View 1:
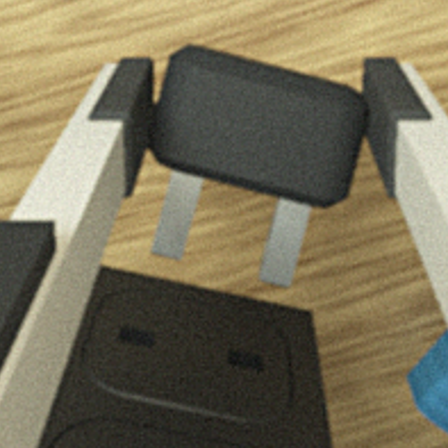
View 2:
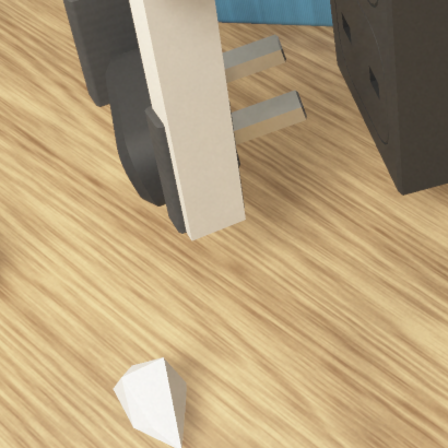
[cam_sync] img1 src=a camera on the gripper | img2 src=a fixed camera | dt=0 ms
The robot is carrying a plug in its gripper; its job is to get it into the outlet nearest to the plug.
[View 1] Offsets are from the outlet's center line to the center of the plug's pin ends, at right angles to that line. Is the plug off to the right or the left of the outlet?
It's off to the right.

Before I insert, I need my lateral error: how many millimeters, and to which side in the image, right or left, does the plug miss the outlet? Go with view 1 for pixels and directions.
1.7 mm, right

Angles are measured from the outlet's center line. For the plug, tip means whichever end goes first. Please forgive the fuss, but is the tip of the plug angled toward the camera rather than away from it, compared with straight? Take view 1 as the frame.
Yes

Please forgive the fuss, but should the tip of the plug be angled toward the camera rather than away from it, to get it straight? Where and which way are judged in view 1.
No

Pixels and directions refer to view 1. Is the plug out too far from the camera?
Yes

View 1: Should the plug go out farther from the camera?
No
